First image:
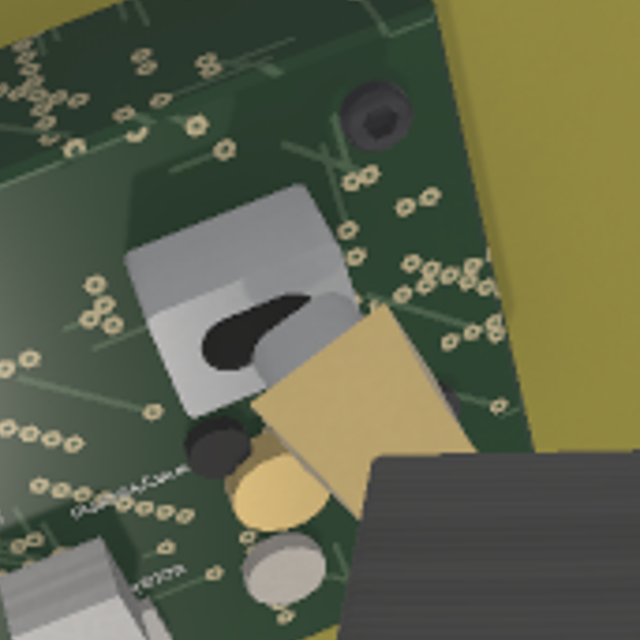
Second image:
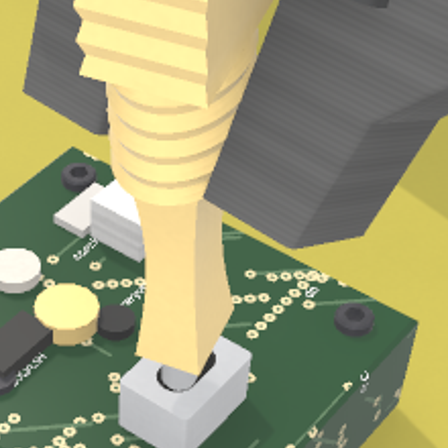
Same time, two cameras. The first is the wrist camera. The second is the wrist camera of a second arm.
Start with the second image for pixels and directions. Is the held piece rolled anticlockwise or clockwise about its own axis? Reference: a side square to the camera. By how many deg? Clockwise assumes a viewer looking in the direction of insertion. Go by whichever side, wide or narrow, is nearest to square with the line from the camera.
Clockwise, 24°
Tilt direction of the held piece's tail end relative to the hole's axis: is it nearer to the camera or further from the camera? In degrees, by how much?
Nearer, 6°
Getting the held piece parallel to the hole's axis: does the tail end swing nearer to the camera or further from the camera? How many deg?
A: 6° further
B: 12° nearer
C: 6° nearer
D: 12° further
A
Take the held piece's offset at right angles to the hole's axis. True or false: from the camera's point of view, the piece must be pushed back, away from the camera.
True
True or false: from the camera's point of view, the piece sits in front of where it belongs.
True
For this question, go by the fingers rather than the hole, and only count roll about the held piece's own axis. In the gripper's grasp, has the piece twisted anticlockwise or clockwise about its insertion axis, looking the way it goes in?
Anticlockwise
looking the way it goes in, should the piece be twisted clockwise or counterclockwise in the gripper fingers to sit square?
clockwise
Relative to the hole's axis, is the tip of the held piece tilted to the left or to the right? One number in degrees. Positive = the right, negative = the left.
4
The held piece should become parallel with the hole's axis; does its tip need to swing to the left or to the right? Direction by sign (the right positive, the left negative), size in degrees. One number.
-4
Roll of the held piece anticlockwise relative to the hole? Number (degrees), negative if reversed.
13
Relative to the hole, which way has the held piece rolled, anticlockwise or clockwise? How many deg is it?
Anticlockwise, 13°
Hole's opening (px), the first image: (261, 332)
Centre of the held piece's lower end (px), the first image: (301, 333)
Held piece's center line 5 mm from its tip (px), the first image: (338, 382)
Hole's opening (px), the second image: (186, 367)
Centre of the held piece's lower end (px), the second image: (185, 365)
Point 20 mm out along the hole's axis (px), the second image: (199, 223)
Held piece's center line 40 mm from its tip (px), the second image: (181, 62)
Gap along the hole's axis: 3 mm
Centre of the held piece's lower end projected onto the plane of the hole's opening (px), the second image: (184, 384)
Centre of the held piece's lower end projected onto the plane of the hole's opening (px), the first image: (287, 305)
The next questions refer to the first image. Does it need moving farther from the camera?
Yes.
